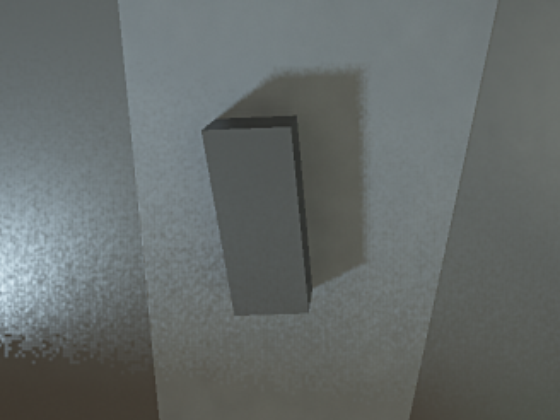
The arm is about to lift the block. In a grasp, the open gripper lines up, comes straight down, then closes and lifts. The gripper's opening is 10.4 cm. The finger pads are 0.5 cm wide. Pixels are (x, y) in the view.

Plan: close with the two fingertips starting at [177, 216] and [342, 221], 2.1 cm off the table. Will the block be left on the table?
No.
